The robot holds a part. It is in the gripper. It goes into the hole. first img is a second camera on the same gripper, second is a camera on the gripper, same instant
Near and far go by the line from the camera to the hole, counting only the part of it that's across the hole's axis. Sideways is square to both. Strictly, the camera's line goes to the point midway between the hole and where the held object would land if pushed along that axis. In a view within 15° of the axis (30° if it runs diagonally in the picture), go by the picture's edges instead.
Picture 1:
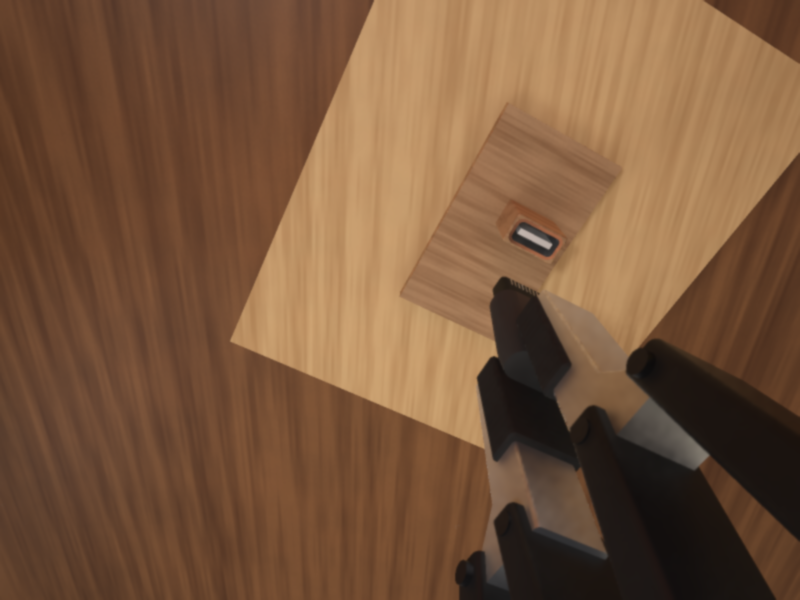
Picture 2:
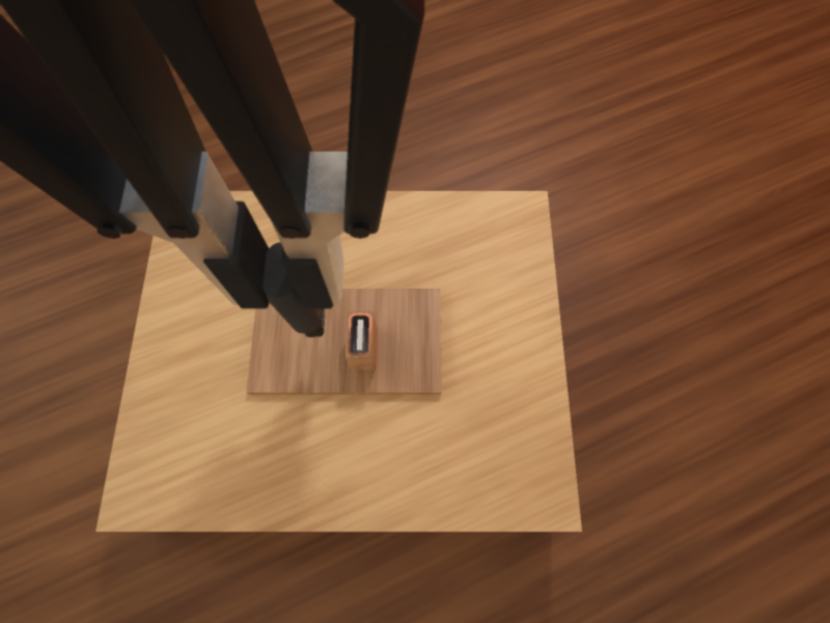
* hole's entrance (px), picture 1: (535, 239)
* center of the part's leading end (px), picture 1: (517, 293)
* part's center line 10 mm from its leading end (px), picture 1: (521, 309)
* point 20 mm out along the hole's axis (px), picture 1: (550, 261)
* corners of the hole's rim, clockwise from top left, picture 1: (521, 220), (561, 240), (549, 258), (509, 238)
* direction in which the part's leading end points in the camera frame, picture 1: [0.06, -0.50, 0.86]
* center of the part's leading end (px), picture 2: (315, 317)
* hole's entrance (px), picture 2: (359, 334)
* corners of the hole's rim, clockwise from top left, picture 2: (351, 315), (369, 315), (368, 353), (349, 353)
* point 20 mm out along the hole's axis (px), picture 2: (354, 316)
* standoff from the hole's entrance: 1.56 cm
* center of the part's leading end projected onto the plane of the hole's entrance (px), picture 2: (322, 331)
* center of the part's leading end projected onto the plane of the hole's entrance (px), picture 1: (508, 273)
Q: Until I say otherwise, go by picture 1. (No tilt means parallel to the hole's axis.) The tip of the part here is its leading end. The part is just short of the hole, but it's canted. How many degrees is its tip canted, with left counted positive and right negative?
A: -4°
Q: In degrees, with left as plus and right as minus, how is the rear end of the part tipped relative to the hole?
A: +4°
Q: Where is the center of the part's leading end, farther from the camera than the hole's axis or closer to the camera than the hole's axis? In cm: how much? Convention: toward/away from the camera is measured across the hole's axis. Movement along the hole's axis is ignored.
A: farther, 0.66 cm
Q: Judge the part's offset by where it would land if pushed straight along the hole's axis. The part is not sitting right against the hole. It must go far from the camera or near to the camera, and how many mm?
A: Near to the camera, by 6.6 mm.
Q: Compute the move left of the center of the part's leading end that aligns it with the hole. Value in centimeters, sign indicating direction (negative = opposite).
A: -1.29
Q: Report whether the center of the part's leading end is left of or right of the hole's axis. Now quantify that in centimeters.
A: left, 1.29 cm
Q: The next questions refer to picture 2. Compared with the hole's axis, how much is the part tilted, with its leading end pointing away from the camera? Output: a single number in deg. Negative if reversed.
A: -2
